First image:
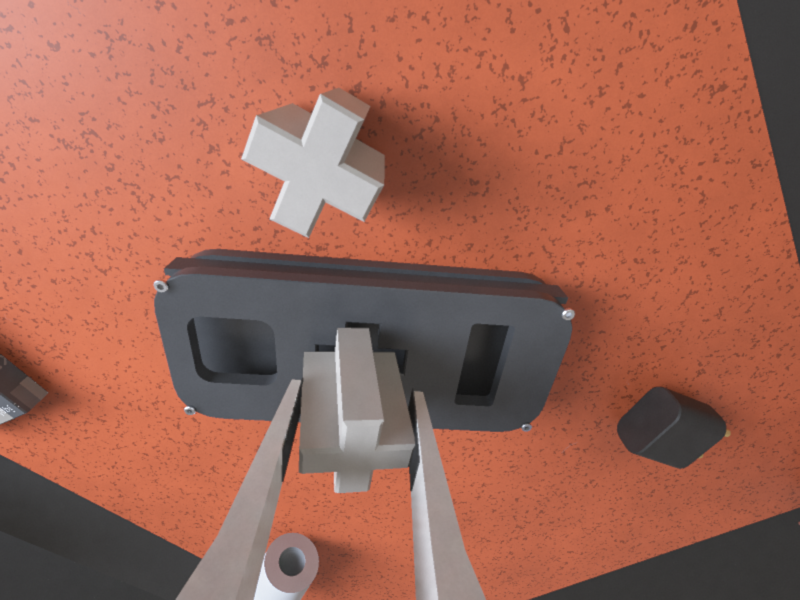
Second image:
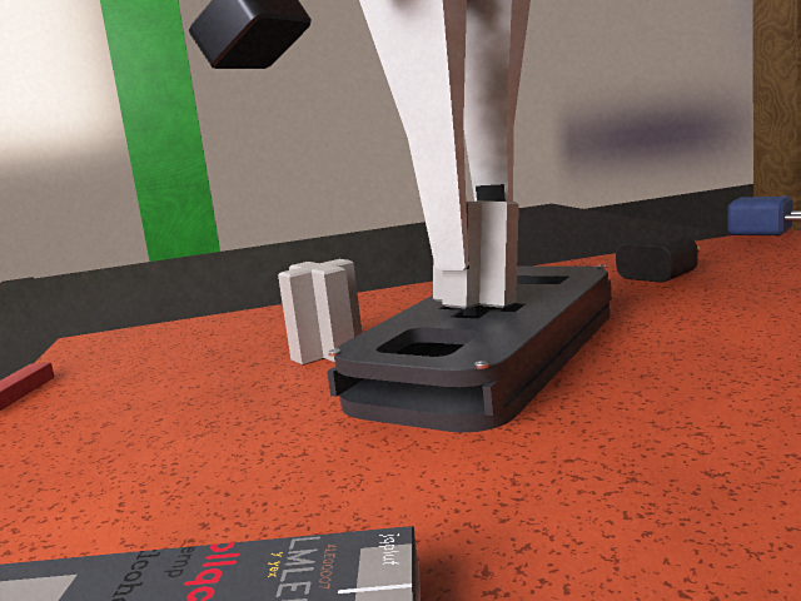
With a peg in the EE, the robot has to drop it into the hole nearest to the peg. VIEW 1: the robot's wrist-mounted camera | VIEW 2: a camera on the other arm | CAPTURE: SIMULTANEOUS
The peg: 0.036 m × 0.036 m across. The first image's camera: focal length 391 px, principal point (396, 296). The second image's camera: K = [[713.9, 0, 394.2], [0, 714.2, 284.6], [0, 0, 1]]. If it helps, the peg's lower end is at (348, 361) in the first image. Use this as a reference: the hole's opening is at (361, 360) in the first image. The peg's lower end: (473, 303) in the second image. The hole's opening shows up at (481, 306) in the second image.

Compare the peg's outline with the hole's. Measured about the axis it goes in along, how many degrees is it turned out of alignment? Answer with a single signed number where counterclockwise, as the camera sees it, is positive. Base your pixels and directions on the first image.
-3 degrees
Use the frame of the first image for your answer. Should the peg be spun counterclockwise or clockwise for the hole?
Counterclockwise
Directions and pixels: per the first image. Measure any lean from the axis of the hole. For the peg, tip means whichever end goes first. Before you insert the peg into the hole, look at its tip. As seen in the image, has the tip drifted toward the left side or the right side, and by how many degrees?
The left side, 8 degrees
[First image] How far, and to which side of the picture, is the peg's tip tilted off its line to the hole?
8° to the left
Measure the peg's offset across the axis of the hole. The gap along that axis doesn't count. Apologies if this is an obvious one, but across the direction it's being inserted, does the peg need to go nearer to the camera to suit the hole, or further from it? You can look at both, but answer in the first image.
further
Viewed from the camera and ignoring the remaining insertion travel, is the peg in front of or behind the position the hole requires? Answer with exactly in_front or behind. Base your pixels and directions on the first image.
in_front
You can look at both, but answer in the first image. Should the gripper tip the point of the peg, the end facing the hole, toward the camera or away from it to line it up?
Away from it
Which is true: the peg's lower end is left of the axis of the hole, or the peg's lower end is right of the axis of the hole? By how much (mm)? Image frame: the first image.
Left, 4.9 mm
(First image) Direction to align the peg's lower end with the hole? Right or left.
Right
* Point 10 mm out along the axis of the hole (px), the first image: (359, 376)
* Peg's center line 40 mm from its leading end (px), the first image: (356, 445)
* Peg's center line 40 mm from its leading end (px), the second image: (475, 214)
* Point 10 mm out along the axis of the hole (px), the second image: (479, 285)
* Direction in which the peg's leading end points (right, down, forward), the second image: [-0.01, 0.99, 0.12]
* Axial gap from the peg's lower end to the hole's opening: 2.8 mm
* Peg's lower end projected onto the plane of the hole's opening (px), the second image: (474, 309)
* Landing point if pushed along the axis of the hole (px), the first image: (349, 356)
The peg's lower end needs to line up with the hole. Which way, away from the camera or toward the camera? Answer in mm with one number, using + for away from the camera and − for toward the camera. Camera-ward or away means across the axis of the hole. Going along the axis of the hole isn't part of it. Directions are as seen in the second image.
3.7
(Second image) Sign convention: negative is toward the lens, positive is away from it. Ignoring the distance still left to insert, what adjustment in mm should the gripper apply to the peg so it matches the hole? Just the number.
3.7
